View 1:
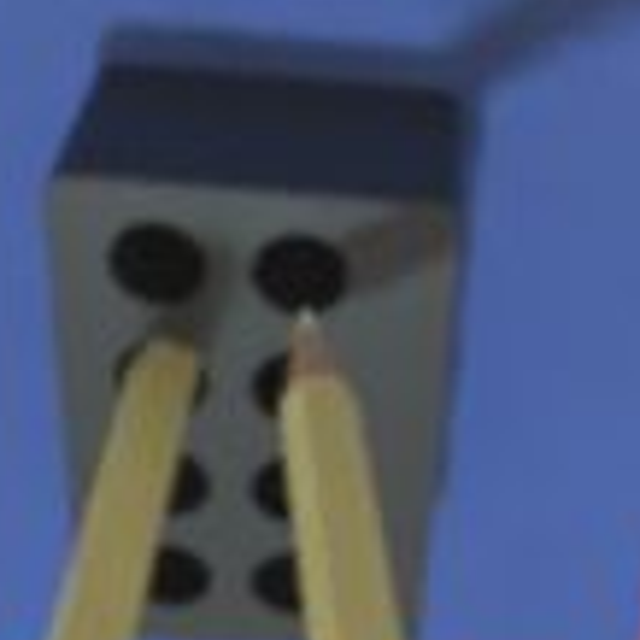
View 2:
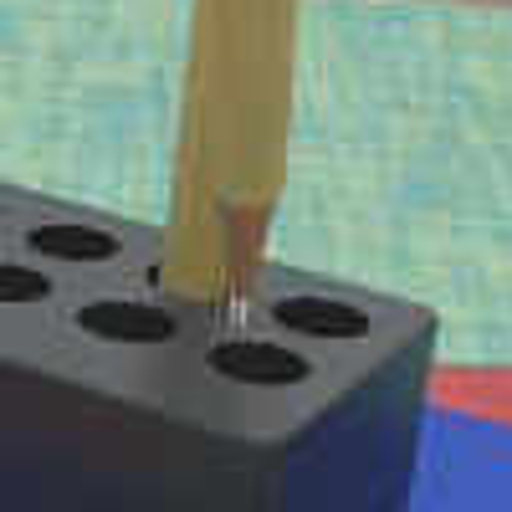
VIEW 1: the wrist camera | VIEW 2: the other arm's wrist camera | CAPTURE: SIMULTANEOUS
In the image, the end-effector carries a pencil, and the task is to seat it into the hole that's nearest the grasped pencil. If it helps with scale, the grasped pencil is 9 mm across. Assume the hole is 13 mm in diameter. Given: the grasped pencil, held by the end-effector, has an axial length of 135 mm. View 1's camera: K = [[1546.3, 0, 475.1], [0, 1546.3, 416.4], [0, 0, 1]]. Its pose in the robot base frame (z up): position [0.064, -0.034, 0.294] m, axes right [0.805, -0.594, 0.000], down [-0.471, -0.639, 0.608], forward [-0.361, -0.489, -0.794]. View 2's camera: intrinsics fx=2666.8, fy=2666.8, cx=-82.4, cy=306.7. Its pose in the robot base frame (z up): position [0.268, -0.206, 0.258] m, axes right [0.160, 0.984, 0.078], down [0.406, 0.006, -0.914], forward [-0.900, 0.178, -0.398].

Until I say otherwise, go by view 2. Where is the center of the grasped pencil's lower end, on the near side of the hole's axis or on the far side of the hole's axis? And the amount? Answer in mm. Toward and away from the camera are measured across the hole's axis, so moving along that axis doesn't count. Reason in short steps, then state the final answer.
View 2: leading end at x=238, y=327, hole at x=258, y=363
View 1: leading end at x=304, y=313, hole at x=300, y=275
Let g be the gap along the axis, d the offset away from view 2's camera, and s the offset to the right in view 2
s ≈ -3.1 mm
In view 2 it looks 3.9 mm out along the axis: 0.91 g + 0.4 d = 3.9
In view 1 it looks 1.3 mm across the axis (right is positive): -0.87 d - 0.49 s = 1.3
Solving: g = 4.2 mm, d = 0.3 mm
Answer: 0.3 mm to the far side

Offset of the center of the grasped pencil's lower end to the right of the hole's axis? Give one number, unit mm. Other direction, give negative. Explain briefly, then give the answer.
Leading end at x=238, y=327, hole at x=258, y=363
Gap along the axis ≈ 4.2 mm
Pushed straight in, it lands at x=234, y=358
Its miss has a component of 25.2 px left
Scale that way ≈ 8.21 px/mm
Offset = 25.2 / 8.21 = 3.1 mm
Answer: -3.1

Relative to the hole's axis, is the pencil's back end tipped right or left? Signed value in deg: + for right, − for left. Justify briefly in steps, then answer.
Leading end at x=238, y=327
30 mm back along its center line: x=252, y=110
If it were straight, that would be at x=270, y=95
The difference has a component of 15.7 px left
At about 8.61 px/mm, that's 15.7 / 8.61 = 1.8 mm
Its back end leans asin(1.8 / 30) = 3° that way, so its leading end points right
Answer: -3

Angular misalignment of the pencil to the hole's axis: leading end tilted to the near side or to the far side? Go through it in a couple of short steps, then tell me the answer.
If it were straight, the pencil would be seen about 67° from end-on
It's seen about 58° from end-on
Its back end leans 67 - 58 = 9° to the near side, so its leading end points to the far side
Answer: Far side
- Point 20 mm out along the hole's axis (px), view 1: x=285, y=365
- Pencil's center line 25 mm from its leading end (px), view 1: x=323, y=432
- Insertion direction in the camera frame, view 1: [0.00, -0.61, 0.79]
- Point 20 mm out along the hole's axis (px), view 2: x=280, y=211
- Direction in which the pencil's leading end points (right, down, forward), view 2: [0.01, 0.85, 0.53]
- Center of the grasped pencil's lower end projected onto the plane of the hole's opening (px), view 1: x=307, y=295

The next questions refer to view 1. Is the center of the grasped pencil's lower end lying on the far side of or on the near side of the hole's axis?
Far side
